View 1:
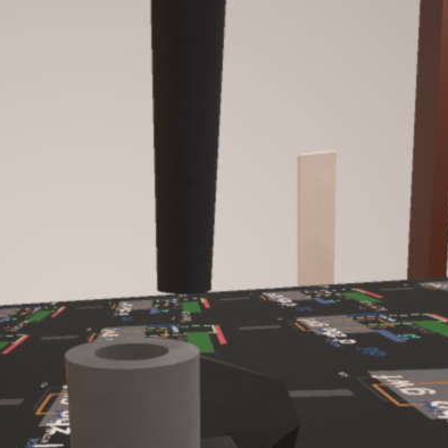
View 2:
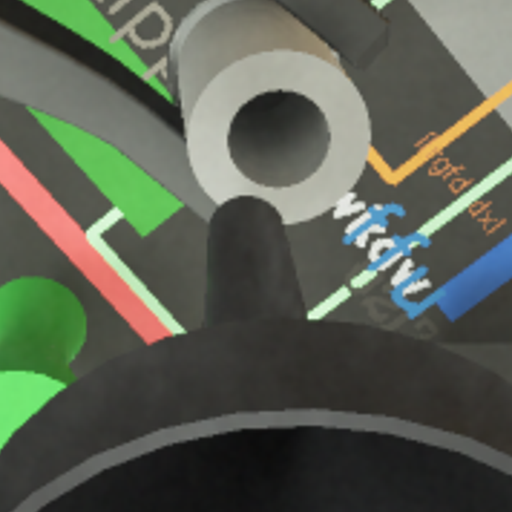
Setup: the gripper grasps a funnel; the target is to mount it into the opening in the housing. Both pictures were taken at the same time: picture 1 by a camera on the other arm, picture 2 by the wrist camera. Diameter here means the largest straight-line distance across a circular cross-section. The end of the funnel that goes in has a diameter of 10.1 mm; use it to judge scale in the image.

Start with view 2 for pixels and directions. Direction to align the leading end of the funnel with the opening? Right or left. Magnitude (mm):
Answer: Right, 6.3 mm

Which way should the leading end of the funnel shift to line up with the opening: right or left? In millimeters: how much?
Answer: Right, 6.3 mm

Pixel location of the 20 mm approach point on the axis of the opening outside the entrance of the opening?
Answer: (301, 199)

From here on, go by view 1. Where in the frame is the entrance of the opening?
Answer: (131, 351)

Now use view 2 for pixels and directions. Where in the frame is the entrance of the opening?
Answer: (278, 139)

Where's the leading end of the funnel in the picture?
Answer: (246, 231)

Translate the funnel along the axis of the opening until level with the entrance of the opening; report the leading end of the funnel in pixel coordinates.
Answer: (239, 203)

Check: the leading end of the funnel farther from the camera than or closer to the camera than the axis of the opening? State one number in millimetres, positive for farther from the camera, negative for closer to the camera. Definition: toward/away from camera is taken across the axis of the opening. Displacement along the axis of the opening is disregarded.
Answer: 6.0

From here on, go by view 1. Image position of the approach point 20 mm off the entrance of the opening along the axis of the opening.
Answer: (126, 216)

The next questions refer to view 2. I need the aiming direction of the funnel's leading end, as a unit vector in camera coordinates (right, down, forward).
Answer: [0.08, -0.26, 0.96]

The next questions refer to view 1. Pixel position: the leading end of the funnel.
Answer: (183, 289)

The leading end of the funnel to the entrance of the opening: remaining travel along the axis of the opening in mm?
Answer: 8.8 mm

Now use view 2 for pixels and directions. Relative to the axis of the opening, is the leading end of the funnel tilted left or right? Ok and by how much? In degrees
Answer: Right, 3 degrees

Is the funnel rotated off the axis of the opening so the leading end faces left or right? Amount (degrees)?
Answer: Right, 3 degrees

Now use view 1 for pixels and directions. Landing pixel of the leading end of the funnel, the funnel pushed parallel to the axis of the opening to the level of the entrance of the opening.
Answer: (184, 345)

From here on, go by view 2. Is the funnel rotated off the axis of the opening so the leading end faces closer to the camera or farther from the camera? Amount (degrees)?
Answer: Farther, 2 degrees

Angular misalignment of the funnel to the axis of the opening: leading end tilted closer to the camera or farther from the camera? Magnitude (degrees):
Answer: Farther, 2 degrees

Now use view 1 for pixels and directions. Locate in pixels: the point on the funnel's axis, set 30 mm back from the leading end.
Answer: (186, 72)

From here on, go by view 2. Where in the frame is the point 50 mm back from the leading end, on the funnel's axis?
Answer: (271, 476)

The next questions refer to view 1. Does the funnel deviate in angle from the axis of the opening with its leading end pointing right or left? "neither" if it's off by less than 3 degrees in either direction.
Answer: neither
